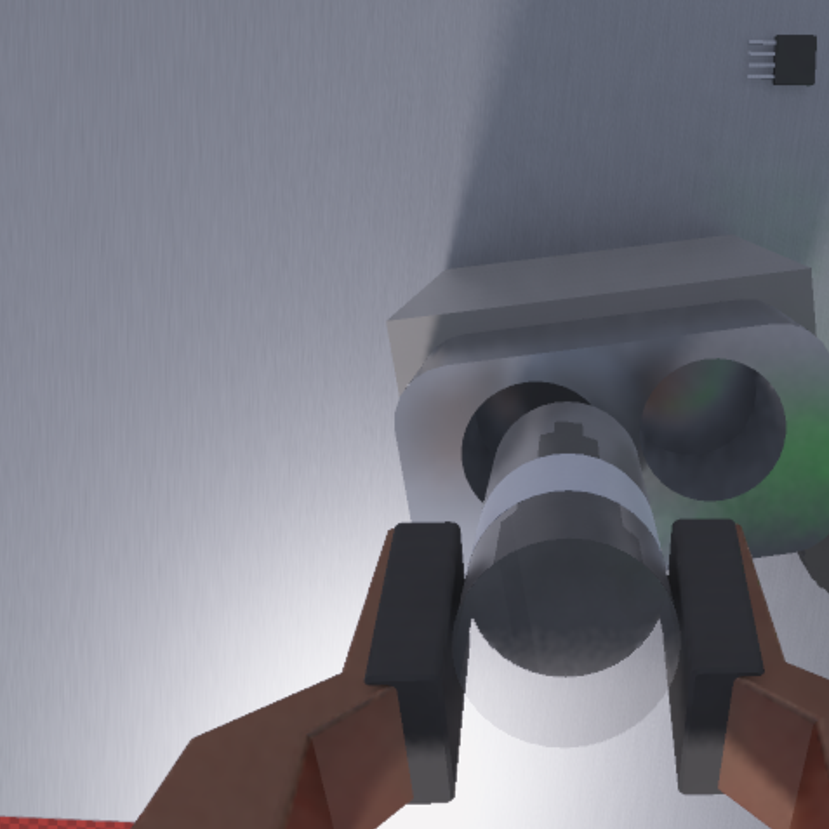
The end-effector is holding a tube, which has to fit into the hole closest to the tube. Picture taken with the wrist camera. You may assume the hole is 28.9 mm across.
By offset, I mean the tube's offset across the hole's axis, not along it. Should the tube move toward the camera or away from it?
toward
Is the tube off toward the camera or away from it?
away
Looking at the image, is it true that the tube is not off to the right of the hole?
No
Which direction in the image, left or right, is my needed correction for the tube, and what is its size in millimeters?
Left, 6 mm
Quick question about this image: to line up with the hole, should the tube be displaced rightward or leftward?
It should be displaced leftward.
